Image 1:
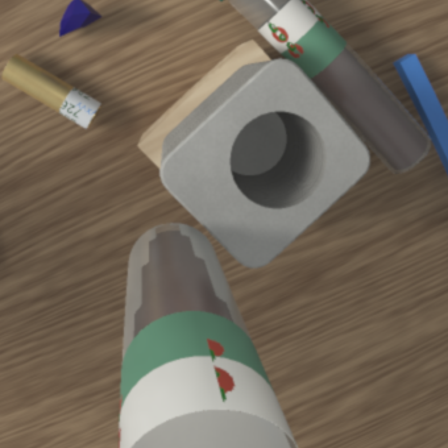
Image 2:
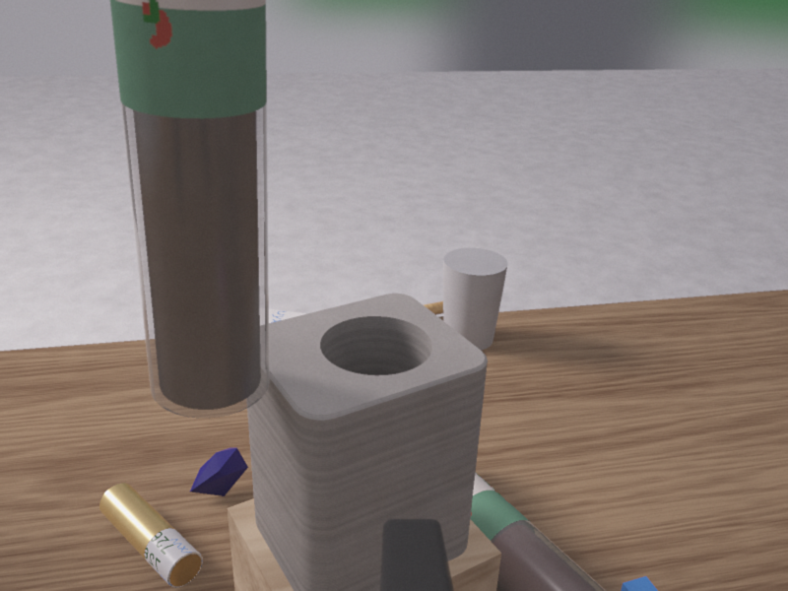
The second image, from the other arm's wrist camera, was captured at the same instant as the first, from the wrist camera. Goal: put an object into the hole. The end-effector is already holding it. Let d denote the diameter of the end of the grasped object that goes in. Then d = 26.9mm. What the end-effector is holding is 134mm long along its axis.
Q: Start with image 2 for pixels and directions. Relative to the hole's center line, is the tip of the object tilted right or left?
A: left
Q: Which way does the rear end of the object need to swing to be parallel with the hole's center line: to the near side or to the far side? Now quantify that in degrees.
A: far side, 1 degree
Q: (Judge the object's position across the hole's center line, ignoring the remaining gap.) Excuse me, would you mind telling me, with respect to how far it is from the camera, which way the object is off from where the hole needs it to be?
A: Too near the camera
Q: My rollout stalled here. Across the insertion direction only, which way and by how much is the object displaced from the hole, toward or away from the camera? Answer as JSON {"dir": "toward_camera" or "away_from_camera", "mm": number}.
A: {"dir": "toward_camera", "mm": 19}
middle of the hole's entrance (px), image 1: (279, 160)
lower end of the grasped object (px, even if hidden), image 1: (172, 265)
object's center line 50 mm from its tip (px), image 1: (184, 337)
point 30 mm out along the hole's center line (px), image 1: (302, 178)
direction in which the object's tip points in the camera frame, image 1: [-0.18, -0.24, 0.96]
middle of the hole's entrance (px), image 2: (376, 343)
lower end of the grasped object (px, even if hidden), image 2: (211, 385)
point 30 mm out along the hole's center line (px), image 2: (379, 239)
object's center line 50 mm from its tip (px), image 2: (199, 182)
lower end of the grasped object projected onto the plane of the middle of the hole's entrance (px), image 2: (211, 392)
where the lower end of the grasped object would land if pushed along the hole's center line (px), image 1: (172, 262)
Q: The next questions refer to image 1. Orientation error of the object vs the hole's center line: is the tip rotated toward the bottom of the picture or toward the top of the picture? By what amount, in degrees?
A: 0 degrees
